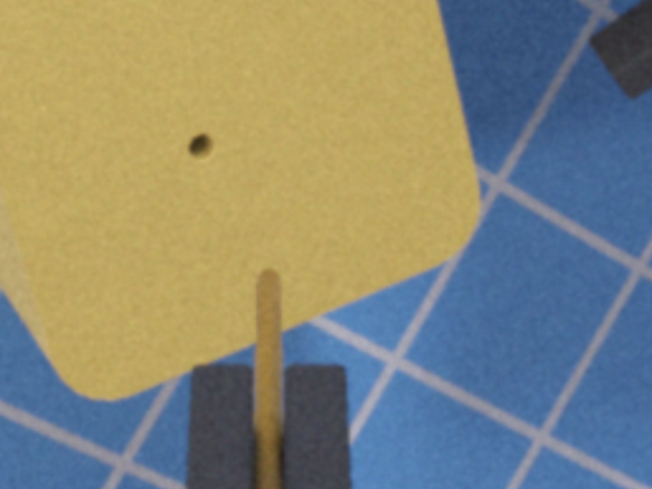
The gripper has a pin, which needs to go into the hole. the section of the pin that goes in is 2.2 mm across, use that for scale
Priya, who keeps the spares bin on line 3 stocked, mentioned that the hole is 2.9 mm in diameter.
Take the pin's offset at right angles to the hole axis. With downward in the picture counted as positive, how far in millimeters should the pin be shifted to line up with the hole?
-3.6 mm
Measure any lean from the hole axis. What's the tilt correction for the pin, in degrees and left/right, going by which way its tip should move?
21.5° left
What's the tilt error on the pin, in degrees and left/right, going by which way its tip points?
21.5° right
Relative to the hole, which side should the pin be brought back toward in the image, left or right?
Right
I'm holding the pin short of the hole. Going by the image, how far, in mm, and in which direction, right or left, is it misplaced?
3.1 mm, left
